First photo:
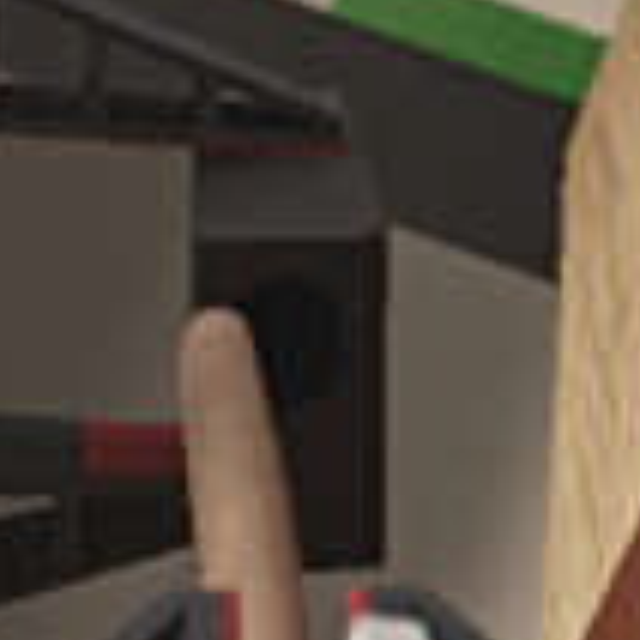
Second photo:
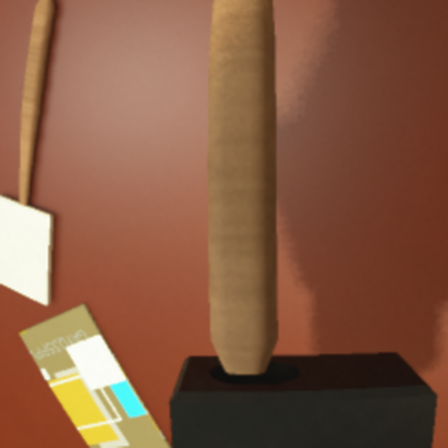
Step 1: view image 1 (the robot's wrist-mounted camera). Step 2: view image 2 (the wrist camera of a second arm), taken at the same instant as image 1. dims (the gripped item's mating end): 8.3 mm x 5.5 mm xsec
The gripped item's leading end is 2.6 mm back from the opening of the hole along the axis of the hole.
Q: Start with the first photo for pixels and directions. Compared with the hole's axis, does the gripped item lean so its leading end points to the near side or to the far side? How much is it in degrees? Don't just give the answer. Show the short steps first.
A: If it were straight, the gripped item would be seen about 19° from end-on
It's seen about 19° from end-on
Its tail end leans 19 - 19 = 0°
Answer: 0°
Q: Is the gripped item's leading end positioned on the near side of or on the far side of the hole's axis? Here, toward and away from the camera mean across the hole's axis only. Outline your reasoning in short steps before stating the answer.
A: The first photo: leading end at (212, 340), hole at (287, 344)
The second photo: leading end at (245, 370), hole at (255, 372)
Let g be the gap along the axis, d the offset away from the first photo's camera, and s the offset to the right in the first photo
s ≈ -6.4 mm
In the first photo it looks -1.1 mm out along the axis: 0.33 g + 0.94 d + 0.06 s = -1.1
In the second photo it looks 0.3 mm out along the axis: 0.94 g + 0.02 d + 0.33 s = 0.3
Solving: g = 2.6 mm, d = -1.7 mm
Answer: near side
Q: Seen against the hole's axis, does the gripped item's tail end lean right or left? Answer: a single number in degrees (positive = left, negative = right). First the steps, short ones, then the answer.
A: Leading end at (212, 340)
30 mm back along its center line: (234, 475)
If it were straight, that would be at (213, 481)
The difference has a component of 21.4 px right
At about 14.62 px/mm, that's 21.4 / 14.62 = 1.5 mm
Its tail end leans asin(1.5 / 30) = 3° that way, so its leading end points left
Answer: -3
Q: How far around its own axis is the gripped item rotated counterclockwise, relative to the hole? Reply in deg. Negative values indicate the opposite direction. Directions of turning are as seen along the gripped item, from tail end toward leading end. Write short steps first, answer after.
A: Across its leading end, its midline runs from (193, 337) to (231, 344)
Matched to the hole, that would run from (193, 341) to (232, 340)
So it's rolled about 11° clockwise
Answer: -11
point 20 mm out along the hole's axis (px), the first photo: (299, 429)
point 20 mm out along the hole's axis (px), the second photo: (254, 226)
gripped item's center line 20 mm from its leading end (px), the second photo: (242, 208)
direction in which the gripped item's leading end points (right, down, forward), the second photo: [0.01, 1.00, 0.06]
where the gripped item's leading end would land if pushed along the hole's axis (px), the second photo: (245, 389)
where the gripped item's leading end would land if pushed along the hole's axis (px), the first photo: (212, 331)
